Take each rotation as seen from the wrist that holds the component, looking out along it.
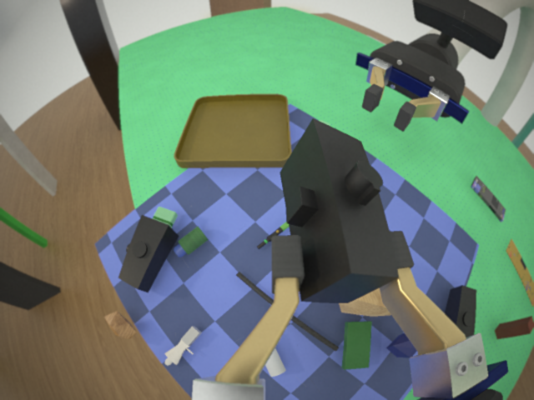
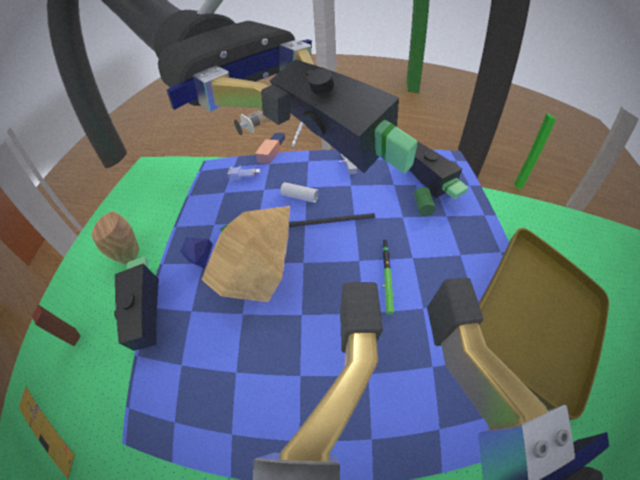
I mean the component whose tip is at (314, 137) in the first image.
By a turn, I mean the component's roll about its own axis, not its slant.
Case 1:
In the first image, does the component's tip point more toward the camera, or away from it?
away

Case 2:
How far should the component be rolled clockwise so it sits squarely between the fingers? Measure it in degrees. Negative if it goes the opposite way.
-23

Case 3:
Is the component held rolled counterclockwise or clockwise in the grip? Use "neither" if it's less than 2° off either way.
clockwise
